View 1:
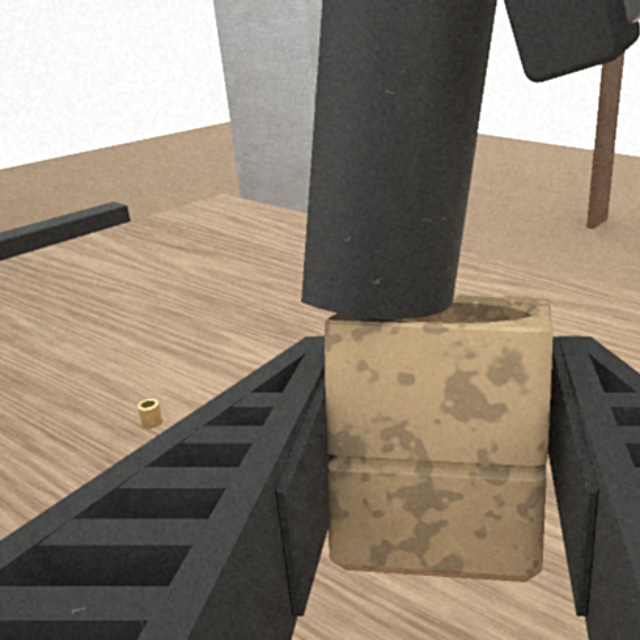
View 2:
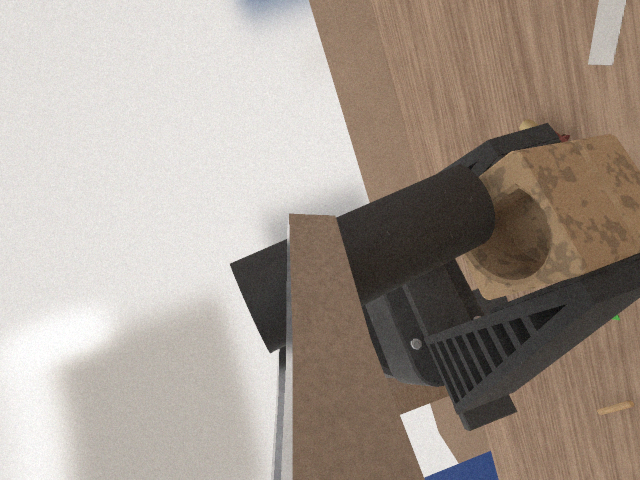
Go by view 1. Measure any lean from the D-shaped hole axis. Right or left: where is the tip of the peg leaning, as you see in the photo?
left
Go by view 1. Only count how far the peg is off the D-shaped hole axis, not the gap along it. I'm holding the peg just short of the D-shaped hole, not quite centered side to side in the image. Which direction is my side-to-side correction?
Rightward.
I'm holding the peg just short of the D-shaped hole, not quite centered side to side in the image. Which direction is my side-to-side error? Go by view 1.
Leftward.
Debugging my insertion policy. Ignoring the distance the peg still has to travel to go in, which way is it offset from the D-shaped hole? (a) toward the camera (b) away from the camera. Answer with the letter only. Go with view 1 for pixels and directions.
a
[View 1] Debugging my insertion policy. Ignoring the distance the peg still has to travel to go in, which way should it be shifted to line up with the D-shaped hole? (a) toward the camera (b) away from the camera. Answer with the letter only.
b
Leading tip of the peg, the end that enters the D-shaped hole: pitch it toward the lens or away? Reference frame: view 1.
Toward the lens
